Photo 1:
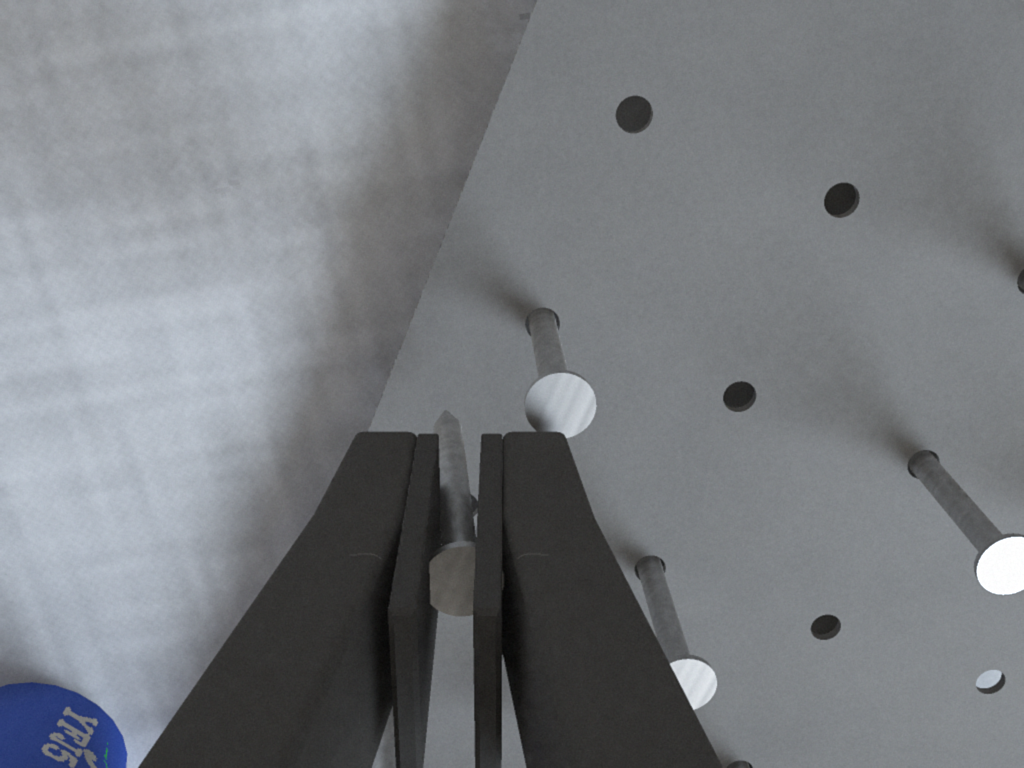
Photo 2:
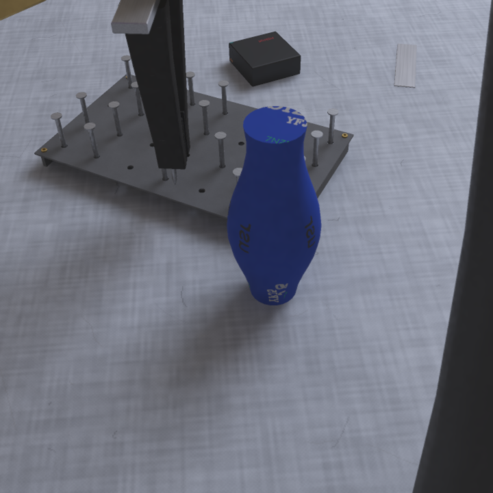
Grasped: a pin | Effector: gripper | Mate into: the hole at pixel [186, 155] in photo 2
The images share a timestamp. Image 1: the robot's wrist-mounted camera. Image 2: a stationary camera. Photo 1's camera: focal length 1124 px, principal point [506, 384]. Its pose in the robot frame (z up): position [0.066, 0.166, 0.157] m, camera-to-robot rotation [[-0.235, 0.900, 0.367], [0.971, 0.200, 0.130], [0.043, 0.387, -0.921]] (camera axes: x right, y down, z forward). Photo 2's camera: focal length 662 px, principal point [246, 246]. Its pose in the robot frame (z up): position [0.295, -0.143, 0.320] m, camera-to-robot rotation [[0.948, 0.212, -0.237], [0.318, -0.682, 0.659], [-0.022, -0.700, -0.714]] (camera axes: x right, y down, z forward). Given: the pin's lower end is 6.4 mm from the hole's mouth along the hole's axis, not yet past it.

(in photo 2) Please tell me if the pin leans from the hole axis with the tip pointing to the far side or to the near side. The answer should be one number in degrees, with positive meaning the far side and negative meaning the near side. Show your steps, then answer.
If it were straight, the pin would be seen about 50° from end-on
It's seen about 53° from end-on
Its back end leans 53 - 50 = 3° to the far side, so its tip points to the near side
Answer: -3

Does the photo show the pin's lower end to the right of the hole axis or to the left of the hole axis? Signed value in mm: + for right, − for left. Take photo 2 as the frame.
-10.8

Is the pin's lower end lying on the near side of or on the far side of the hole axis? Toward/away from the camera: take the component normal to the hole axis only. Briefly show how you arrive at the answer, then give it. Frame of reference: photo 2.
Photo 2: tip at [175, 184], hole at [186, 155]
Photo 1: tip at [445, 411], hole at [739, 396]
Let g be the gap along the axis, d the offset away from photo 2's camera, and s the offset to the right in photo 2
s ≈ -10.8 mm
In photo 2 it looks -19.7 mm out along the axis: 0.79 g + 0.61 d + 0.01 s = -19.7
In photo 1 it looks -35.0 mm across the axis (right is positive): 0.95 d - 0.32 s = -35.0
Solving: g = 6.5 mm, d = -40.5 mm
Answer: near side
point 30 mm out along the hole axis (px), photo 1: [799, 496]
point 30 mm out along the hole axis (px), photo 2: [183, 122]
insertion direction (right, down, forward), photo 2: [0.02, 0.70, 0.71]
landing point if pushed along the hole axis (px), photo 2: [176, 191]
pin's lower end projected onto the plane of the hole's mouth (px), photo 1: [446, 393]

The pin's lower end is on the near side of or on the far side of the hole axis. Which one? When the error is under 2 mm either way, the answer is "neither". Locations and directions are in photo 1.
near side

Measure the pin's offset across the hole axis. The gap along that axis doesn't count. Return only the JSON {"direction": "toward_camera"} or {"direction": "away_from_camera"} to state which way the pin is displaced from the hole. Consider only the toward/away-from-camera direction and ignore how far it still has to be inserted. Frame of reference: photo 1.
{"direction": "toward_camera"}
